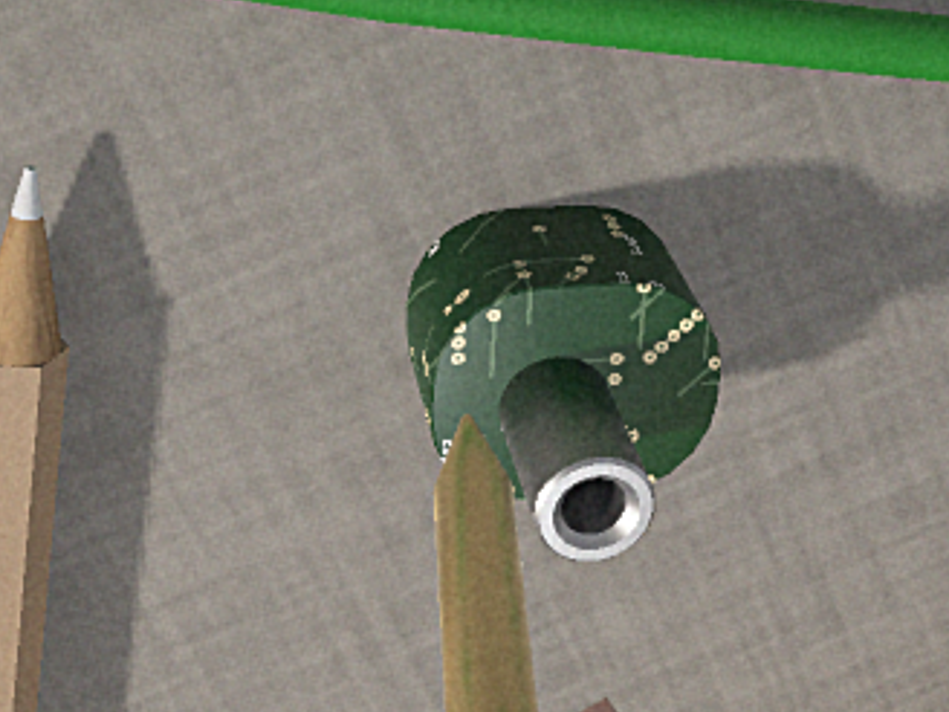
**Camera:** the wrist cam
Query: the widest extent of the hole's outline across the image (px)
68 px

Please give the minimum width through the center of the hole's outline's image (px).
54 px

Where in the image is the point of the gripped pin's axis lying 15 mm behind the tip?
(479, 569)

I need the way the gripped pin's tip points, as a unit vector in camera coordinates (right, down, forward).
[-0.05, -0.46, 0.89]

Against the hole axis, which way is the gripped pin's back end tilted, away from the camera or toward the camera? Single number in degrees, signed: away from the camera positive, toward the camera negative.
2

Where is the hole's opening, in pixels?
(596, 512)

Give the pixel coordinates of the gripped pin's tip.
(466, 419)

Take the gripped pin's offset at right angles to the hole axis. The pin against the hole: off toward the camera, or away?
toward the camera

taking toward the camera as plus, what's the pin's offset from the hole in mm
+23.0 mm

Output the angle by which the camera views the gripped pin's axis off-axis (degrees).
37°

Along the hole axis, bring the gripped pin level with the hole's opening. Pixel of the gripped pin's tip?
(434, 313)

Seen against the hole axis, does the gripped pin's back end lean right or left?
left
